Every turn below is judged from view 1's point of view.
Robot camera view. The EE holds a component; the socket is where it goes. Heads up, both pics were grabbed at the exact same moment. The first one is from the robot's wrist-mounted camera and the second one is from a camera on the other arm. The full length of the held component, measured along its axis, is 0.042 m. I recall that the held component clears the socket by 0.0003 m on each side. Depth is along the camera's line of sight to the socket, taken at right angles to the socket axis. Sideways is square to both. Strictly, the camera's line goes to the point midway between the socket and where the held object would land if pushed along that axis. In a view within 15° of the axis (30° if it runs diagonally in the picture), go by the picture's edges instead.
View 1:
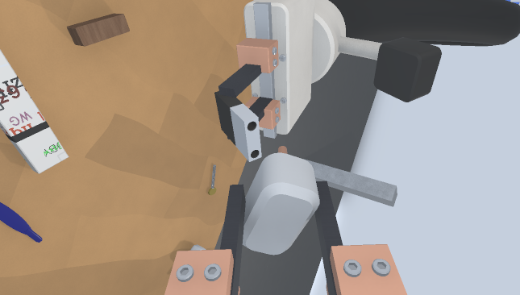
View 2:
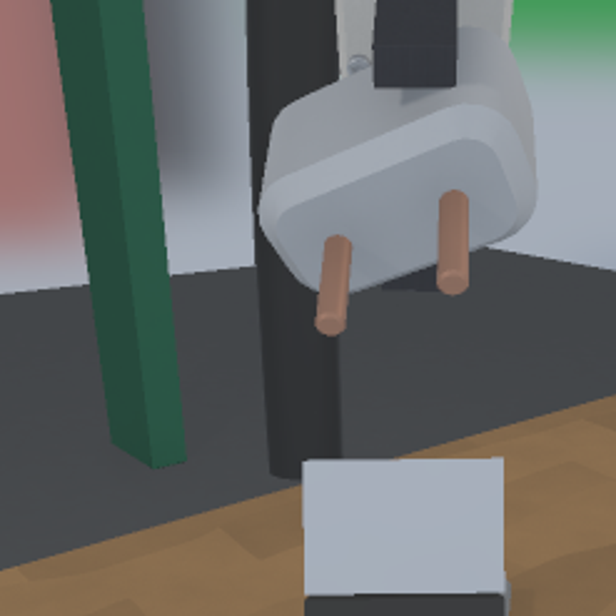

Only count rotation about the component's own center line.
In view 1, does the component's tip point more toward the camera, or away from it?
Away
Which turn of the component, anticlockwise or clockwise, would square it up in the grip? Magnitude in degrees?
Anticlockwise, 24°
